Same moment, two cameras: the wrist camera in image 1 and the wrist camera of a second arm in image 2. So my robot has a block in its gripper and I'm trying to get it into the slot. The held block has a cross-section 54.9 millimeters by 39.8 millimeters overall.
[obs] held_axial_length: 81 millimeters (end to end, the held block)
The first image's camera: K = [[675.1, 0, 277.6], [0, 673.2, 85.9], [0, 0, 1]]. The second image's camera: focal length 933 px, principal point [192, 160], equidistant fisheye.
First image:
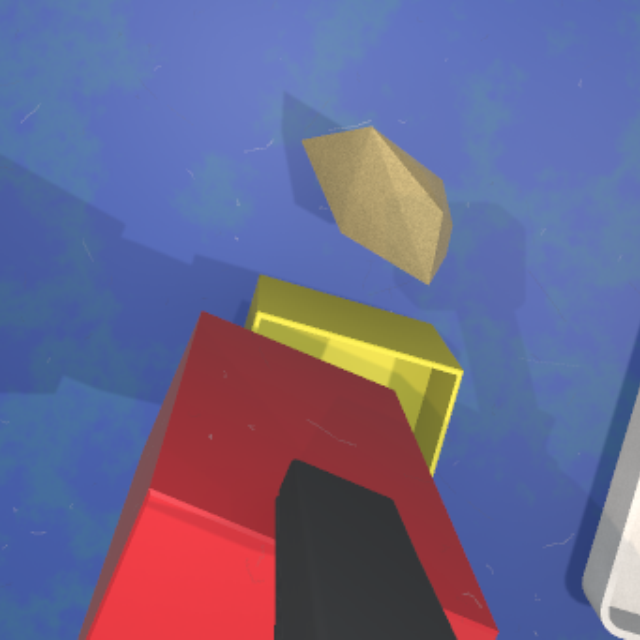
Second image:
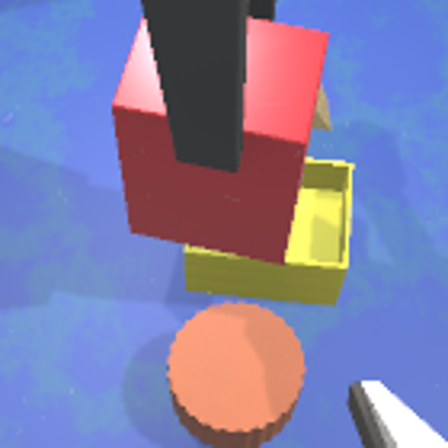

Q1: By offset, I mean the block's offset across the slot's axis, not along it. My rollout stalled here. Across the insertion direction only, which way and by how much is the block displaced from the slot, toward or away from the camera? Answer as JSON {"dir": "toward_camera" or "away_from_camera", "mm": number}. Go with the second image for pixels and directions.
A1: {"dir": "toward_camera", "mm": 2.3}

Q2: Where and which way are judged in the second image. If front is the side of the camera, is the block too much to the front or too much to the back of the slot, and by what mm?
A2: Too much to the front, 2.3 mm.

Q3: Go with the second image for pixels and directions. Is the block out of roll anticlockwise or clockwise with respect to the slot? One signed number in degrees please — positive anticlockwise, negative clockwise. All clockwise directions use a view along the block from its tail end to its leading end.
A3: -6

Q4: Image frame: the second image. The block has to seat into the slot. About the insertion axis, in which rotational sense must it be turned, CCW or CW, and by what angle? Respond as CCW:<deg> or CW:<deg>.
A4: CCW:6

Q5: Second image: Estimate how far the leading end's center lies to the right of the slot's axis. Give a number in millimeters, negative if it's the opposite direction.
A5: -18.8

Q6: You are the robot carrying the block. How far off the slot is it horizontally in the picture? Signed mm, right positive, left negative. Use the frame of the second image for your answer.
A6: -18.8 mm
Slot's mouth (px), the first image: [338, 418]
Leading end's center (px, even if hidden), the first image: [269, 419]
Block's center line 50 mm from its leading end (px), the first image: [270, 548]
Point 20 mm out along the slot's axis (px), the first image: [346, 458]
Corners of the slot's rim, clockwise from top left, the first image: [260, 318], [457, 375], [415, 518], [218, 461]
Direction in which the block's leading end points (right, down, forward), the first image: [-0.02, 0.01, 1.00]
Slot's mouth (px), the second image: [270, 206]
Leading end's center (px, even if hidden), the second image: [219, 200]
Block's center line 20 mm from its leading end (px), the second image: [220, 172]
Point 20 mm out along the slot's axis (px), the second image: [274, 179]
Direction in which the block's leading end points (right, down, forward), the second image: [0.01, 0.51, 0.86]
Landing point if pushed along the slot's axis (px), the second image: [219, 207]
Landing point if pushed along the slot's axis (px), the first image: [269, 409]

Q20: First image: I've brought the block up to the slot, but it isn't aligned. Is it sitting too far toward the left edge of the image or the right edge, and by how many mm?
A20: The left edge, 18.4 mm
